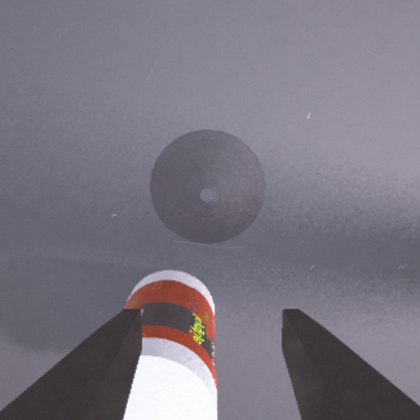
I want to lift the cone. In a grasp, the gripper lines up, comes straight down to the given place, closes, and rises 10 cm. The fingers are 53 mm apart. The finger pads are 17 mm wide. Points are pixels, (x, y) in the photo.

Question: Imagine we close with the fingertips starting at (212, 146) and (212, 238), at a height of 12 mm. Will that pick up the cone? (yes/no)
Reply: no
